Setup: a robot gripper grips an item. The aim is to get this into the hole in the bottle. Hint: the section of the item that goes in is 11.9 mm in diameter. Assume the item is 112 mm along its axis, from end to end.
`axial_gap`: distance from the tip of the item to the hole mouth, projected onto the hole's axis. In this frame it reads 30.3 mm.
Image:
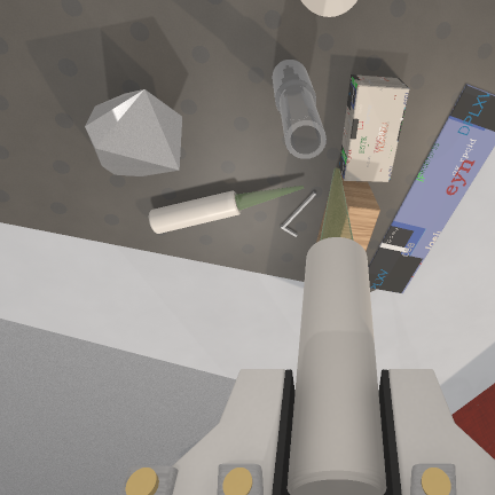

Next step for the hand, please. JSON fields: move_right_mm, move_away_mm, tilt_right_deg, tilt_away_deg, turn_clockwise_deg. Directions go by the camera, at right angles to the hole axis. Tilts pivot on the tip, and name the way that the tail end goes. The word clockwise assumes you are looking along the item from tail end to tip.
{"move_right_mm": -8.8, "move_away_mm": -2.2, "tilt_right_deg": 10, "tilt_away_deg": -1, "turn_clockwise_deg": 0}
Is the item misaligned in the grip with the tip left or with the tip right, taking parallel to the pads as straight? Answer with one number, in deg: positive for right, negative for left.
0.0
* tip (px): [336, 170]
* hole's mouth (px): [305, 140]
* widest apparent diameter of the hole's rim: 31 px
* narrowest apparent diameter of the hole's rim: 28 px
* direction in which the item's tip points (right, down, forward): [0.00, -0.64, 0.77]
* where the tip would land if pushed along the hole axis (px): [325, 138]
